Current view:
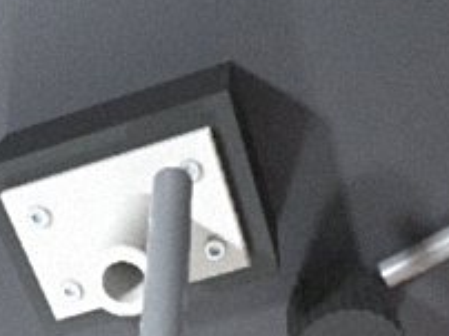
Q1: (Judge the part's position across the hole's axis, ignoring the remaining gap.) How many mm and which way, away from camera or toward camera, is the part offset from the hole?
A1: 18.3 mm toward the camera.
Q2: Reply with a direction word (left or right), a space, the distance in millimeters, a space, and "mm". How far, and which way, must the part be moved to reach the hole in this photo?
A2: left 3.0 mm
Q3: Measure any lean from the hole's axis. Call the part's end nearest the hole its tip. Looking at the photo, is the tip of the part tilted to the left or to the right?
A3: To the left.
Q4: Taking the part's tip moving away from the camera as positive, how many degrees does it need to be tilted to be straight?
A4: 20°
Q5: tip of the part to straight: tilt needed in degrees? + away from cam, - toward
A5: +20°
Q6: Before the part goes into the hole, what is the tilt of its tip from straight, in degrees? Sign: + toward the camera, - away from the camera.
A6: +20°
